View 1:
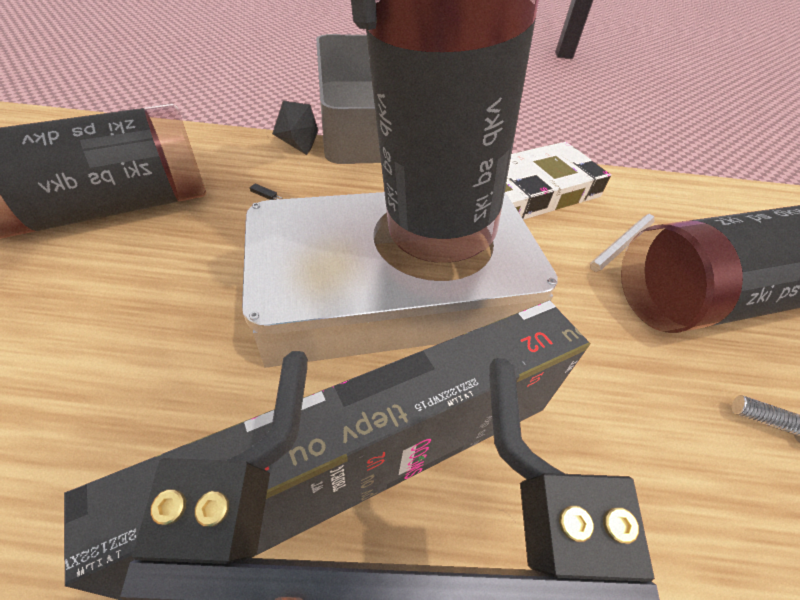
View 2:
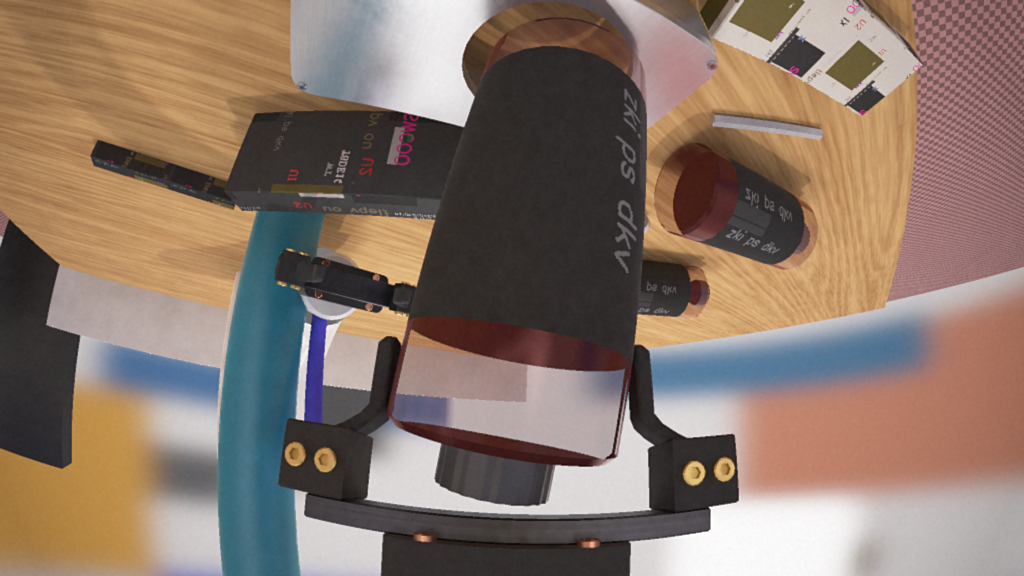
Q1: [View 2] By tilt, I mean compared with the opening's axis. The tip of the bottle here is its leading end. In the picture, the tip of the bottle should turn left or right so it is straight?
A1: left

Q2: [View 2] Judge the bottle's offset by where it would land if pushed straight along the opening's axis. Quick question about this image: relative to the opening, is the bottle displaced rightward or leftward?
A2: It's displaced rightward.

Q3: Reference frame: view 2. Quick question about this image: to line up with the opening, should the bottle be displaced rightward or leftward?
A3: It should be displaced leftward.

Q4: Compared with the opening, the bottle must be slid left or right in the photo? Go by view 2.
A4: Left
